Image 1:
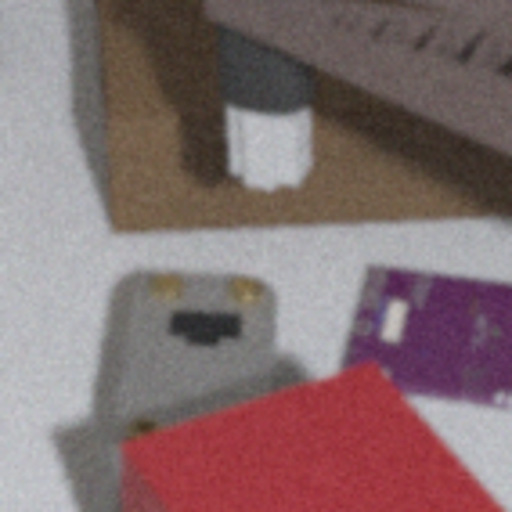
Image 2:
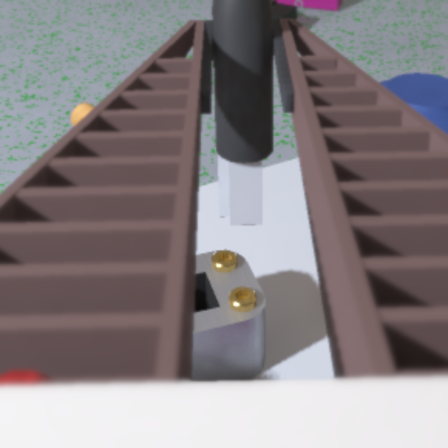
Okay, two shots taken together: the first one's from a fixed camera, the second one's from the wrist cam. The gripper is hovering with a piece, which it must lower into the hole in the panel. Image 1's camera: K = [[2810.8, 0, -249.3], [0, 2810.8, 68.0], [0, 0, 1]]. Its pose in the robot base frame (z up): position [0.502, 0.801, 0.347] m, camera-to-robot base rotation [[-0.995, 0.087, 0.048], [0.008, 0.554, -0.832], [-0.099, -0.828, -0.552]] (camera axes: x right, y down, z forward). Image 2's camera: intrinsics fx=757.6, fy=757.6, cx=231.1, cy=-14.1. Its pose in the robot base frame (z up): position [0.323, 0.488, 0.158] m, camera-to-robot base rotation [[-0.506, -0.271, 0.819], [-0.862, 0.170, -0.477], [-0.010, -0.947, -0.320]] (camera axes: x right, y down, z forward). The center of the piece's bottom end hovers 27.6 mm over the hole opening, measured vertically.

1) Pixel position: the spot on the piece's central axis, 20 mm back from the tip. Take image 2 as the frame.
[244, 123]
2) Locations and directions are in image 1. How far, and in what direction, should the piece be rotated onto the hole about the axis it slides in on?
17 degrees counterclockwise
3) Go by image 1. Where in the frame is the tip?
[271, 170]
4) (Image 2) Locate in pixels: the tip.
[245, 209]
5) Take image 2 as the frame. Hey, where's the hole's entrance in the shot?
[197, 292]
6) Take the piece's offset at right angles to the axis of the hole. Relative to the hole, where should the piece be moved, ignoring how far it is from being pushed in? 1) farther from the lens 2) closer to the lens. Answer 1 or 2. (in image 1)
2
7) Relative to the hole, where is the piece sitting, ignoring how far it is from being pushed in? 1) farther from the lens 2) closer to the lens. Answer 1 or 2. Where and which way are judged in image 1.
1
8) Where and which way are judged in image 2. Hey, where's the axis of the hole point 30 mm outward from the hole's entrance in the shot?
[194, 179]
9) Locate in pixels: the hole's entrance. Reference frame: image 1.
[205, 324]
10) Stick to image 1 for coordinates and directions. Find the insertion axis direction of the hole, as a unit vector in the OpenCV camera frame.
[0.10, 0.83, 0.55]
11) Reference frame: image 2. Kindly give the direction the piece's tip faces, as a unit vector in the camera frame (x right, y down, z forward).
[0.02, 0.96, 0.28]
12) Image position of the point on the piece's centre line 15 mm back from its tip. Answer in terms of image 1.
[267, 96]
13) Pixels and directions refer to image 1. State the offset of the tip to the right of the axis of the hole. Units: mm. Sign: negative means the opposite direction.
11
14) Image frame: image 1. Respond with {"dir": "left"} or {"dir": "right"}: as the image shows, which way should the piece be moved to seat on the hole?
{"dir": "left"}
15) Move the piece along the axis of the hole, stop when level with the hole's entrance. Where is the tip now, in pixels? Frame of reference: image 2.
[246, 316]
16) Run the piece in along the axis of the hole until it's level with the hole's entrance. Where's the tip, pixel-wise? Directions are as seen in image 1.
[271, 298]
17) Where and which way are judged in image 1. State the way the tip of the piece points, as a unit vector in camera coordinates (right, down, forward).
[0.14, 0.83, 0.54]
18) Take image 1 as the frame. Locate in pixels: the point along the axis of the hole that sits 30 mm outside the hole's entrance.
[203, 184]
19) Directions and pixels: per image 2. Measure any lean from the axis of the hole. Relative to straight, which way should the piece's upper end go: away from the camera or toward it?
Its upper end should go toward the camera.
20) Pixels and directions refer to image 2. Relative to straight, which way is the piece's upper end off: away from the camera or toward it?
Its upper end is off away from the camera.
